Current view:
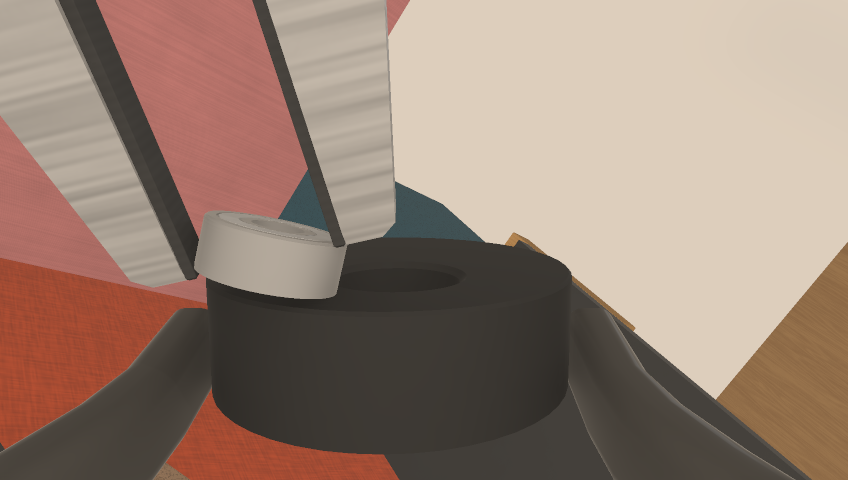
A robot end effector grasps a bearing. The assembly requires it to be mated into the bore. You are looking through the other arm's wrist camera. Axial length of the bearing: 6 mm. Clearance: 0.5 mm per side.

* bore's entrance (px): [395, 275]
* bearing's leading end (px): [267, 278]
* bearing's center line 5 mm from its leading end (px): [276, 236]
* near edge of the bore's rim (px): [402, 290]
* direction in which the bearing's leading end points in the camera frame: [-0.23, 0.97, 0.09]
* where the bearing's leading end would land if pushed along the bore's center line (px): [268, 295]
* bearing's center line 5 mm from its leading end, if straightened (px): [265, 236]
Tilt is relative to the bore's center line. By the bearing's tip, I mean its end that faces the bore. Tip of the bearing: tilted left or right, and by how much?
Left by 14°
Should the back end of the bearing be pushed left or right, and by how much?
Left, 14°
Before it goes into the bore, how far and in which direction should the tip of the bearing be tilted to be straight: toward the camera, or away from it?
2° away from the camera
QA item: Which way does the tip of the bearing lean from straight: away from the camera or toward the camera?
The tip leans 2° toward the camera.
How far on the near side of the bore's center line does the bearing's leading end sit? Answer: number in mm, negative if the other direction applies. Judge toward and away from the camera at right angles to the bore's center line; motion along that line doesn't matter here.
9
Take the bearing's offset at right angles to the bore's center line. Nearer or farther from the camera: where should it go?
farther
